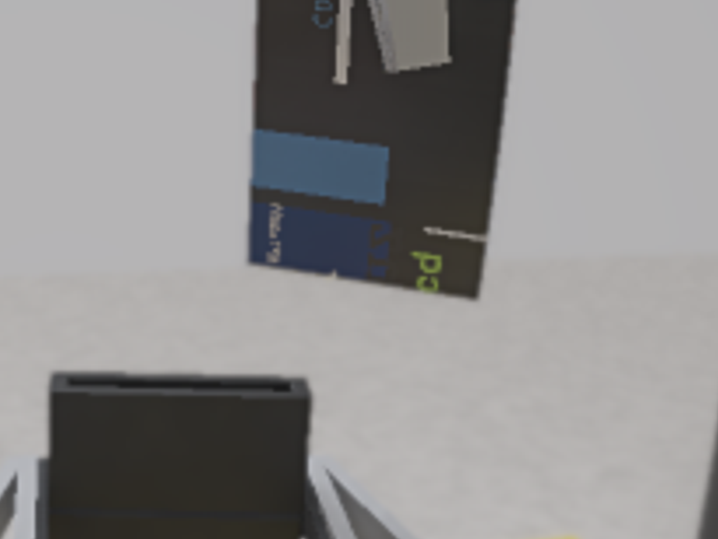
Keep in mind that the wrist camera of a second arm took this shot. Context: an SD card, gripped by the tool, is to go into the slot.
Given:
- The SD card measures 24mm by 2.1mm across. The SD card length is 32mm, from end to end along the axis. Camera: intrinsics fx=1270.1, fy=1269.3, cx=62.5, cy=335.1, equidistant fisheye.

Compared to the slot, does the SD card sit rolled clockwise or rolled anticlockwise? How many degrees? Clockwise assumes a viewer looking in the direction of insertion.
Clockwise, 18 degrees

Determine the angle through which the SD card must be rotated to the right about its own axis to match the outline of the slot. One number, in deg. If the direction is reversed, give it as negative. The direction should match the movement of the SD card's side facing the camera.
18

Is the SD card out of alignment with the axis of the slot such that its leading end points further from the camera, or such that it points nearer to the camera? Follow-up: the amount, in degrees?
Further, 14 degrees

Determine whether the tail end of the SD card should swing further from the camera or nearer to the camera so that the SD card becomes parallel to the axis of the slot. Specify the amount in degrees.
Further, 14 degrees

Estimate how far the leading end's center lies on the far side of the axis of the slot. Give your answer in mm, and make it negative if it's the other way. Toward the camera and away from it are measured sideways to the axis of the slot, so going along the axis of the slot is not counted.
-7.9

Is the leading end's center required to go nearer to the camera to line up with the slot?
No
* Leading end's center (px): (363, 279)
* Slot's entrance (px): (180, 383)
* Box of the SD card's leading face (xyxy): [245, 256, 480, 303]
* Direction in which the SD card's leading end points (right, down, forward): [0.03, 0.85, 0.52]
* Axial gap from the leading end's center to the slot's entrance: 15.1 mm
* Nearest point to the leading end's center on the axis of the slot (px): (184, 251)
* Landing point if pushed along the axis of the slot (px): (351, 419)
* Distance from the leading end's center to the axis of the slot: 20.4 mm
